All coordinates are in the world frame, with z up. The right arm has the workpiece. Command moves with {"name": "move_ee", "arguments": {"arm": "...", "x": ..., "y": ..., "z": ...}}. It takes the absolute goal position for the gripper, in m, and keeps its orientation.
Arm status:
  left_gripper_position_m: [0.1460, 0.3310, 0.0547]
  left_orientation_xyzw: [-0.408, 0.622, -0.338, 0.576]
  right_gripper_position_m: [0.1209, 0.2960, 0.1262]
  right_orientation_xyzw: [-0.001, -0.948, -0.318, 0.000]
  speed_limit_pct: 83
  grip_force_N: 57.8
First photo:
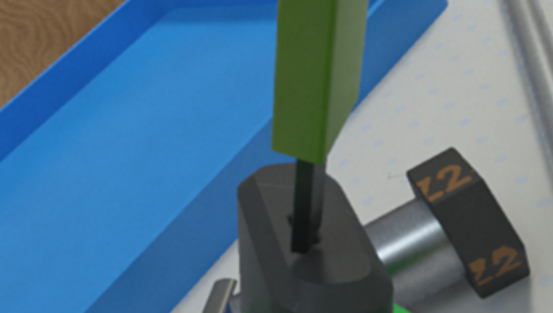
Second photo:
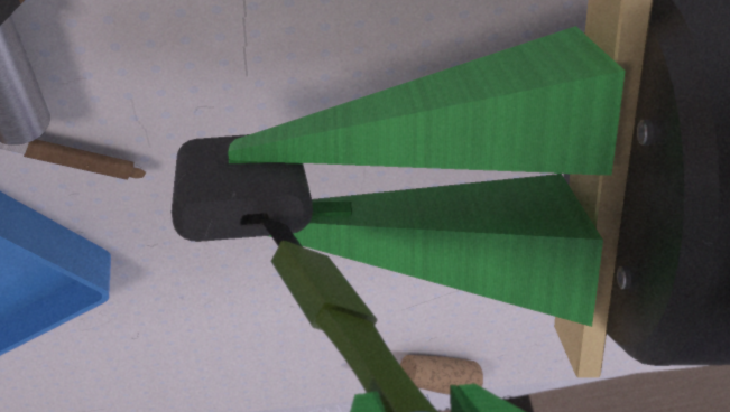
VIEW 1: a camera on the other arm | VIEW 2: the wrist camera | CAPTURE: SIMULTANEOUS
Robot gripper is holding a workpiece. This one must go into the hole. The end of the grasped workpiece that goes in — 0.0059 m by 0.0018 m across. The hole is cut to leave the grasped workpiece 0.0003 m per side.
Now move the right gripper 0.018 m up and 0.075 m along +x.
{"name": "move_ee", "arguments": {"arm": "right", "x": 0.1959, "y": 0.2960, "z": 0.1442}}
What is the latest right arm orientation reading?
[-0.001, -0.948, -0.318, 0.000]
